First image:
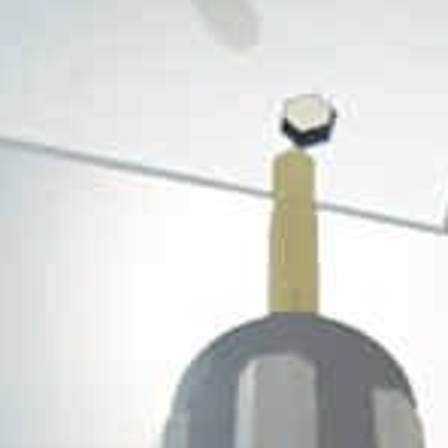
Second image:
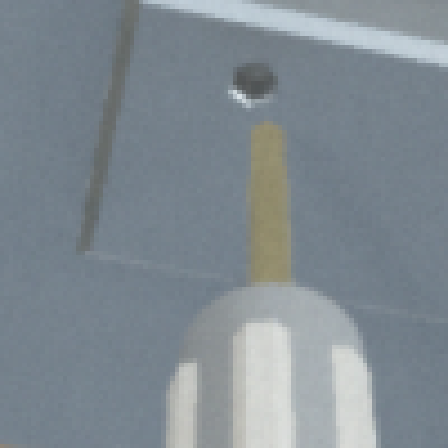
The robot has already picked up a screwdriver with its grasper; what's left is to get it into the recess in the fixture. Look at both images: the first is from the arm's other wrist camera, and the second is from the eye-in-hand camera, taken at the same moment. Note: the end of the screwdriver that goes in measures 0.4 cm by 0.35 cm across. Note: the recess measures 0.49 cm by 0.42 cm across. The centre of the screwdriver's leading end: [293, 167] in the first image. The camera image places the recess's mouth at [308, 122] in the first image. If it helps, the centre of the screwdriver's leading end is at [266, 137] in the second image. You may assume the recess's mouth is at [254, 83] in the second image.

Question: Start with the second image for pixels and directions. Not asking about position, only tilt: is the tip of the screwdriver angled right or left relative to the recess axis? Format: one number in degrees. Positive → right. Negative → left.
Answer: -0.9
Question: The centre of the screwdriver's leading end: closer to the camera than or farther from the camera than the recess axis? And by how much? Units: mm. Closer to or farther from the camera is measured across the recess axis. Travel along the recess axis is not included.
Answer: closer, 0.2 mm
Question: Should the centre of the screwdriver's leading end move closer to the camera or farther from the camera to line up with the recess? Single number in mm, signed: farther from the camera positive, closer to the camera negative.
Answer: 0.2
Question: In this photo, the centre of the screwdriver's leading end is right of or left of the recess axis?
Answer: right
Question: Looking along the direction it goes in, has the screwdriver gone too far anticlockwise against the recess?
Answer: Yes
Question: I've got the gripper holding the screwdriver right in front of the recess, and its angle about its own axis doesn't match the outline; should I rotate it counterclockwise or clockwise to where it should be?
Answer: Rotate it 12.6° clockwise.
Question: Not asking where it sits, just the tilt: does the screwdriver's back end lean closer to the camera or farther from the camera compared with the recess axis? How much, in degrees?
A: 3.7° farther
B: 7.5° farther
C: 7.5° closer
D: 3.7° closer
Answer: D
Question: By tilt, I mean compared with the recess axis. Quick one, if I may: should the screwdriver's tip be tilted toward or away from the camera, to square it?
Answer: Toward
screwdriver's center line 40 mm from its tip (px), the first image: [294, 417]
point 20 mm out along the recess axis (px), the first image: [314, 203]
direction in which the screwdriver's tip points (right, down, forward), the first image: [0.00, -0.45, 0.89]
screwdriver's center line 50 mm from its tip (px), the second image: [273, 426]
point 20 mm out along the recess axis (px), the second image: [251, 185]
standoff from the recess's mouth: 11.3 mm
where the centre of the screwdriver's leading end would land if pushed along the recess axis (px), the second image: [267, 82]
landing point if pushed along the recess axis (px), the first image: [291, 124]
